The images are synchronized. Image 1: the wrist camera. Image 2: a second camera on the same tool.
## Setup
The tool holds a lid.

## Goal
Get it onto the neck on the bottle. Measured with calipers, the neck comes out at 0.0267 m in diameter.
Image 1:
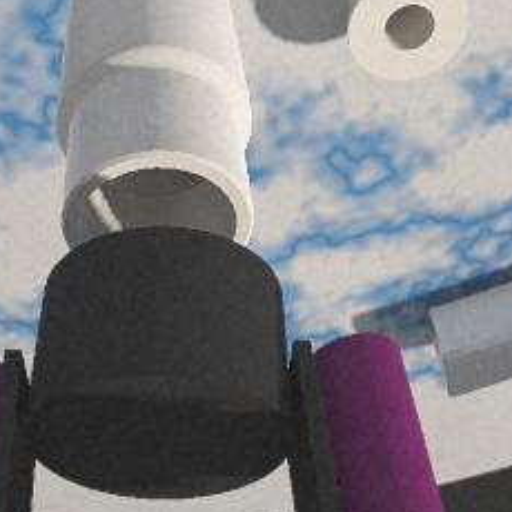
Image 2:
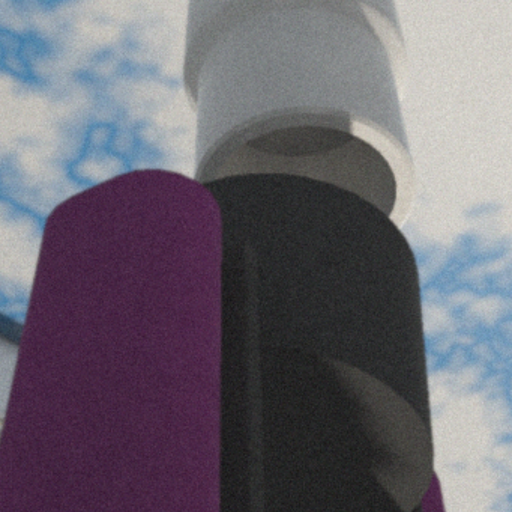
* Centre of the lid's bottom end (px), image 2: (275, 277)

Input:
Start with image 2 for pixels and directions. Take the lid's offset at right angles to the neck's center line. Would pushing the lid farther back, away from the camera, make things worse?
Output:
Yes

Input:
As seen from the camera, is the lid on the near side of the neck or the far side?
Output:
far
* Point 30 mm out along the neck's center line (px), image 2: (322, 428)
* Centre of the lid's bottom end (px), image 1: (163, 303)
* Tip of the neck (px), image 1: (157, 227)
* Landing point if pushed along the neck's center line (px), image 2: (272, 211)
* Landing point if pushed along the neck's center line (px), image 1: (160, 250)
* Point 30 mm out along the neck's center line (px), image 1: (164, 408)
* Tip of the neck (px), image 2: (304, 196)

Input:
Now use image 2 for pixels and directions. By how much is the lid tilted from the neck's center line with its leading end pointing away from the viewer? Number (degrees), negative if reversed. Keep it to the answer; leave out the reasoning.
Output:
+1.2

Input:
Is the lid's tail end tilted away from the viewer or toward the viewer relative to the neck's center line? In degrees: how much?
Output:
1.2° toward
